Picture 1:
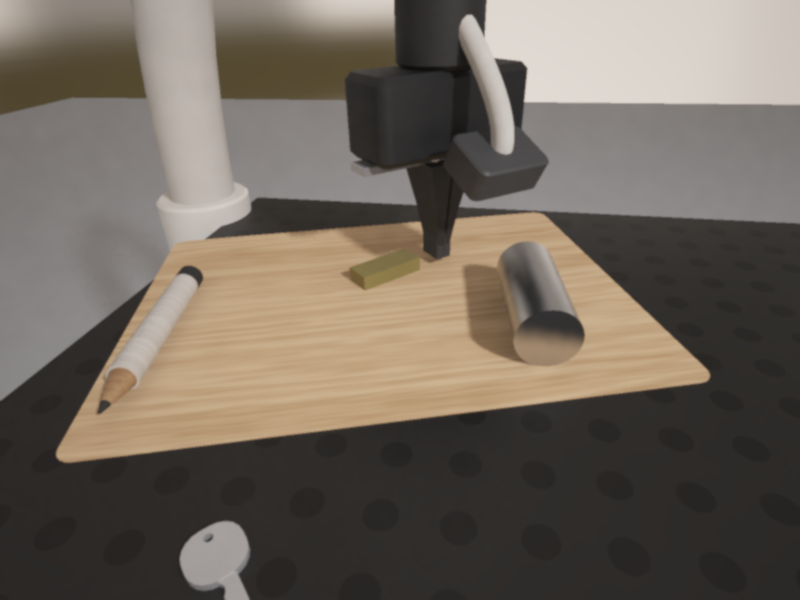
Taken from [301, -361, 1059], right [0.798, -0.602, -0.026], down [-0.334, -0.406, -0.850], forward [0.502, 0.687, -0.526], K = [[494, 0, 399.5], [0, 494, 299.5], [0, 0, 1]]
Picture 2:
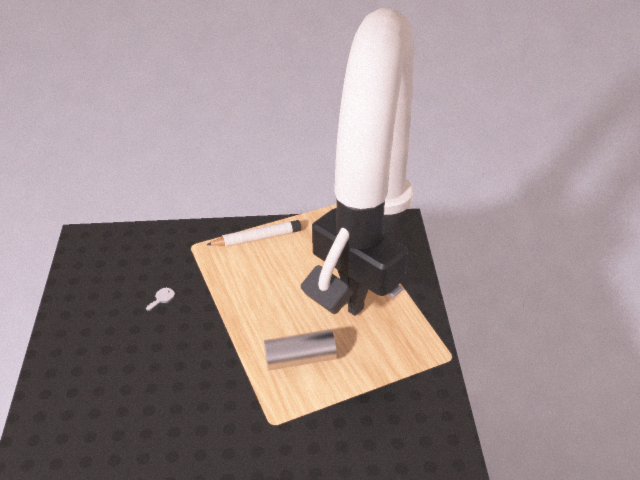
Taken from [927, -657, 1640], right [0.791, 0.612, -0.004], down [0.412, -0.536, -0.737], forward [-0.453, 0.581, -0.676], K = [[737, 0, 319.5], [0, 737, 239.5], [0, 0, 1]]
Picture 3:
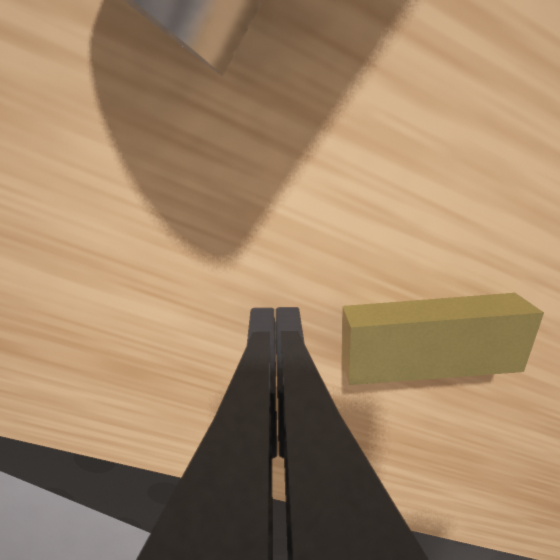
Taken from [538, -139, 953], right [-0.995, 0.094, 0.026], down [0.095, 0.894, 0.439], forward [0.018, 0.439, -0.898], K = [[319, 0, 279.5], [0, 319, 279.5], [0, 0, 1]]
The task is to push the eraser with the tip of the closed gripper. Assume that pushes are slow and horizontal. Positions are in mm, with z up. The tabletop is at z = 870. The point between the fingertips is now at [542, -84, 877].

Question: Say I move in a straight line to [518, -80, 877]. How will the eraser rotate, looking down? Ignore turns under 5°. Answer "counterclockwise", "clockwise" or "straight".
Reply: straight

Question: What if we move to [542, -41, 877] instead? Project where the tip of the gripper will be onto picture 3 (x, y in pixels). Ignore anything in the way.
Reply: [287, 435]

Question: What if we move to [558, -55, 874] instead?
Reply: [238, 403]
